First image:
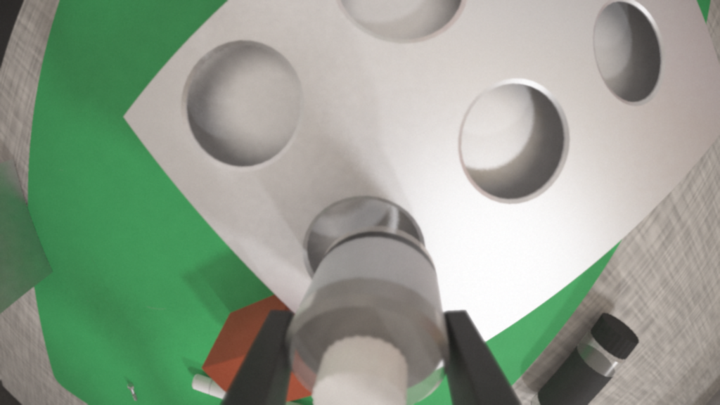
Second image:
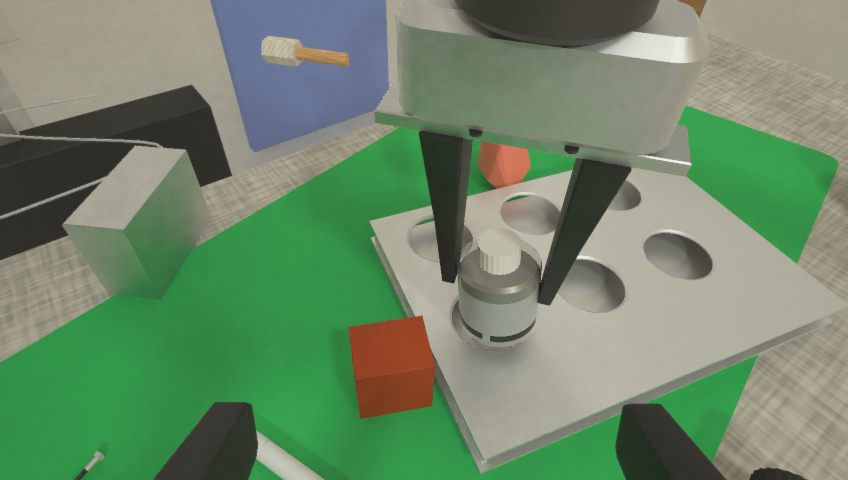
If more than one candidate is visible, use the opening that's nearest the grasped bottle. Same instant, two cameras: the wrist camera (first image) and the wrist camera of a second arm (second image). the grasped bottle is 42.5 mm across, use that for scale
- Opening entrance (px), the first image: (364, 254)
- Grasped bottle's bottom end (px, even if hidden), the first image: (378, 278)
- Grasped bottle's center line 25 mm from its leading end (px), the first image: (372, 318)
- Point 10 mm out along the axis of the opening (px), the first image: (364, 268)
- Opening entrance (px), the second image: (489, 316)
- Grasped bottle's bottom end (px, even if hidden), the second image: (497, 318)
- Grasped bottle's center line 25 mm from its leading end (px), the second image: (498, 288)
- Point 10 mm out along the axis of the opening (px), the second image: (491, 305)
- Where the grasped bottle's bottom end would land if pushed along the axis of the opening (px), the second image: (496, 326)
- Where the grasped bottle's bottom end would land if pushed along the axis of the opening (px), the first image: (377, 268)
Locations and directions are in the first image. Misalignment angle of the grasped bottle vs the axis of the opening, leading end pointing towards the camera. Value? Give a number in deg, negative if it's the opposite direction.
-2
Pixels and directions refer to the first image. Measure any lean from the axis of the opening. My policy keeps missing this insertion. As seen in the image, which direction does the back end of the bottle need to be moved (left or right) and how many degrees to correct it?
Right, 7 degrees
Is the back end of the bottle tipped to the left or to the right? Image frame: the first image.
left
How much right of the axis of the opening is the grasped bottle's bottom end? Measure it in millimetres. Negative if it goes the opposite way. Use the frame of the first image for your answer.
4.8
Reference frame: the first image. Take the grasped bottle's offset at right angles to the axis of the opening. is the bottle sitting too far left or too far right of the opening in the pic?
too far right
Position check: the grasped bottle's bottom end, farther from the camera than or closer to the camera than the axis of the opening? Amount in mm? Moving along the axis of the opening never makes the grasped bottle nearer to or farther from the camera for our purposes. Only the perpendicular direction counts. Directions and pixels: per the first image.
6.1 mm farther
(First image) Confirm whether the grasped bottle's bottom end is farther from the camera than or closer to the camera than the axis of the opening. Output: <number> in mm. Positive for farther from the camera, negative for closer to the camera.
6.1
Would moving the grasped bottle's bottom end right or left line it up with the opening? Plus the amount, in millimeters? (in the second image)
5.0 mm left
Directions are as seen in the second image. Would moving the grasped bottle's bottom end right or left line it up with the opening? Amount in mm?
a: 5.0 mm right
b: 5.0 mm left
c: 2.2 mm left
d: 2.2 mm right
b
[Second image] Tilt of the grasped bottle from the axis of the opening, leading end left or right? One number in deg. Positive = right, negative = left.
7
